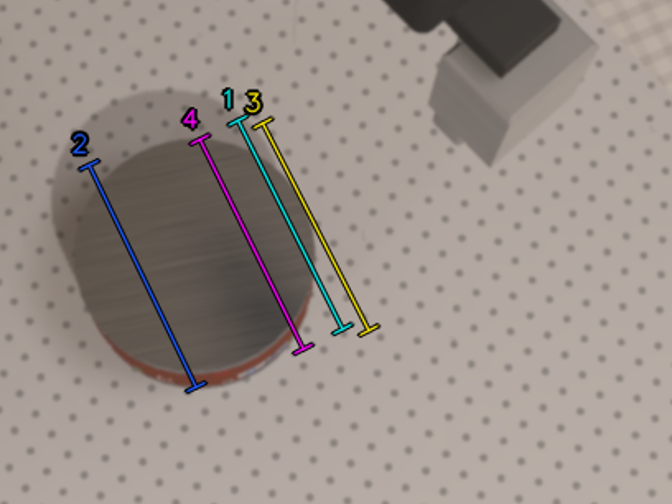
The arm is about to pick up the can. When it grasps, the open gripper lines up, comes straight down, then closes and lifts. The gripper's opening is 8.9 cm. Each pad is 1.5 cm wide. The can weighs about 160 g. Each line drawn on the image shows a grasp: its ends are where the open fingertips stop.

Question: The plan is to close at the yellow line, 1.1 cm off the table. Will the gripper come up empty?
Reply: Yes.
